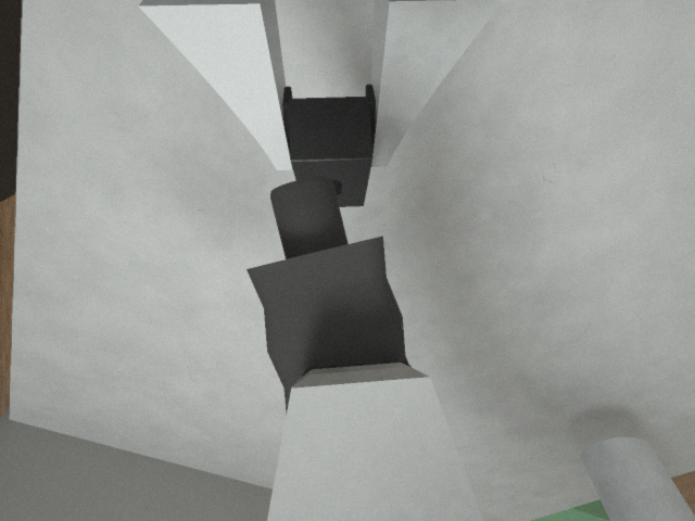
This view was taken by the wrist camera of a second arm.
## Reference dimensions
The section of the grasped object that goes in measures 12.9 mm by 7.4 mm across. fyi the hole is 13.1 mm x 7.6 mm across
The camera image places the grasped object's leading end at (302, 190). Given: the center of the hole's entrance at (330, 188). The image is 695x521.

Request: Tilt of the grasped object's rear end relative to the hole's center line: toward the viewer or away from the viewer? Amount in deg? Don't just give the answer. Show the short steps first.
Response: If it were straight, the grasped object would be seen about 66° from end-on
It's seen about 79° from end-on
Its rear end leans 79 - 66 = 13° away from the viewer, so its tip points toward the viewer
=> 13 deg away
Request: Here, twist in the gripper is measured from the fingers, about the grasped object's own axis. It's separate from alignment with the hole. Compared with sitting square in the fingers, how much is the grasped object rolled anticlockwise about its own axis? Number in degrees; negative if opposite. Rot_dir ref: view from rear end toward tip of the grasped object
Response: 2
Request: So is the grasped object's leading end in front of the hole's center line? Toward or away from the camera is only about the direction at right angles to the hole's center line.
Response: yes
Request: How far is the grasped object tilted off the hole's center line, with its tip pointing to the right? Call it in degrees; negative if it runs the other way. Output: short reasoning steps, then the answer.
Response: Tip at (302, 190)
20 mm back along its center line: (342, 348)
If it were straight, that would be at (306, 361)
The difference has a component of 35.0 px to the right
At about 8.6 px/mm, that's 35.0 / 8.6 = 4.1 mm
Its rear end leans asin(4.1 / 20) = 12° that way, so its tip points to the left
=> -12
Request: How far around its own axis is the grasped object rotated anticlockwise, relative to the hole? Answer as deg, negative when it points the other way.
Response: 0
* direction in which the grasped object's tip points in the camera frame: [-0.24, -0.97, -0.03]
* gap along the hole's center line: 29.2 mm
